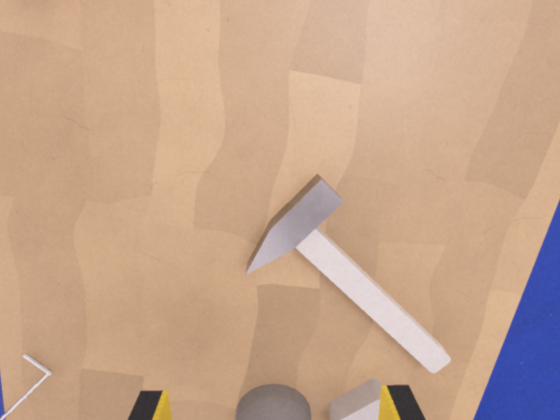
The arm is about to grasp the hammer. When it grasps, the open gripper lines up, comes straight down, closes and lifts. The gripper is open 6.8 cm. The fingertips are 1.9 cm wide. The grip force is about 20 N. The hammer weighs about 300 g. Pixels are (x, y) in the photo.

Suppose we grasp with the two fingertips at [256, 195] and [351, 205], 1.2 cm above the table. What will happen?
It's held firmly, and lifts cleanly.
